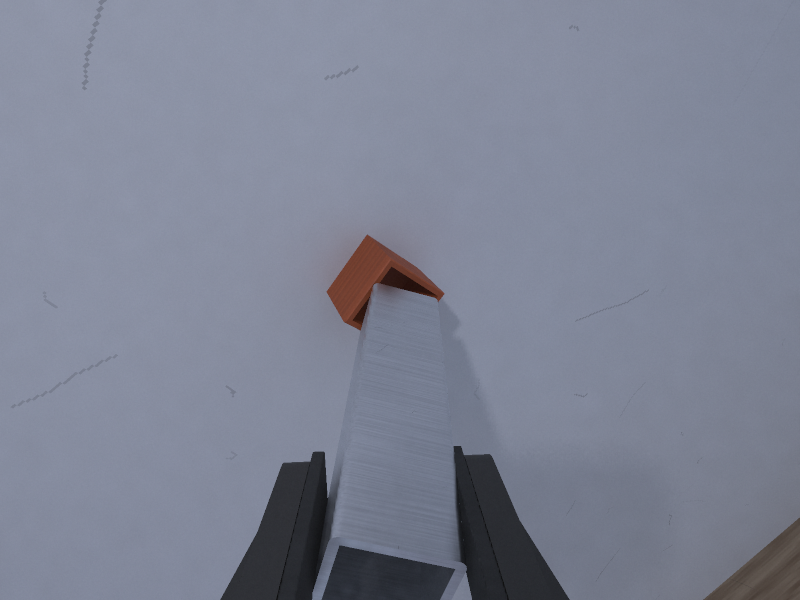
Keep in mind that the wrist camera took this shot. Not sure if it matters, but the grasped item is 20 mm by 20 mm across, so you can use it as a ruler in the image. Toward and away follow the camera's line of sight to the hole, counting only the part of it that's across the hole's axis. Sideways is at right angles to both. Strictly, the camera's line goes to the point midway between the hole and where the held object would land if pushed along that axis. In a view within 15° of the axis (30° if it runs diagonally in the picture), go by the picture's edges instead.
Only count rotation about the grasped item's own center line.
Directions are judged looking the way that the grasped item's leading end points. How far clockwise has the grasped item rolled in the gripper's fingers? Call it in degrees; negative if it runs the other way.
16.2
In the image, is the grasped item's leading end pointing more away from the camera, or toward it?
away
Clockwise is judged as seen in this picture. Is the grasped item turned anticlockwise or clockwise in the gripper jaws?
clockwise
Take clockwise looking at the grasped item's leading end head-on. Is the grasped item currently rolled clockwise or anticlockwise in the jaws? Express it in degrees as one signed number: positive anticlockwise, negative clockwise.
16.2
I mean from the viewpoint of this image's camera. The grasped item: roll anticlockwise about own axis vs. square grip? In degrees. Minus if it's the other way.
-16.2
